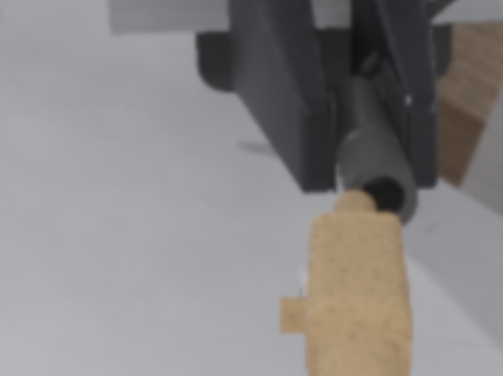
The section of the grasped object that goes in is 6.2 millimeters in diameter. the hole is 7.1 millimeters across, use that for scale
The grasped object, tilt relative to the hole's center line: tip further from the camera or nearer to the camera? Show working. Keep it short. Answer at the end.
If it were straight, the grasped object would be seen about 23° from end-on
It's seen about 22° from end-on
Its tail end leans 23 - 22 = 1° nearer to the camera, so its tip points further from the camera
=> Further

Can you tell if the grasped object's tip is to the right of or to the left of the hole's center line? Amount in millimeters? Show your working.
Tip at (354, 209), hole at (382, 200)
Gap along the axis ≈ 3.5 mm
Pushed straight in, it lands at (352, 200)
Its miss has a component of 29.3 px to the left
Scale that way ≈ 6.65 px/mm
Offset = 29.3 / 6.65 = 4.4 mm
=> Left, 4.4 mm

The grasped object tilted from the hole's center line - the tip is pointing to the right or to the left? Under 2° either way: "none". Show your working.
Tip at (354, 209)
30 mm back along its center line: (357, 300)
If it were straight, that would be at (376, 304)
The difference has a component of 17.9 px to the left
At about 8.16 px/mm, that's 17.9 / 8.16 = 2.2 mm
Its tail end leans asin(2.2 / 30) = 4° that way, so its tip points to the right
=> Right

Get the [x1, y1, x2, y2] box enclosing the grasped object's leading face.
[333, 189, 375, 229]

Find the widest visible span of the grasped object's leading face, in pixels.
42 px

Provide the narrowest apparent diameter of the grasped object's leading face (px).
39 px

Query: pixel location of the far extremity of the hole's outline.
(387, 221)

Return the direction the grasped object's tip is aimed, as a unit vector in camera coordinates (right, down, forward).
[0.05, -0.24, 0.97]
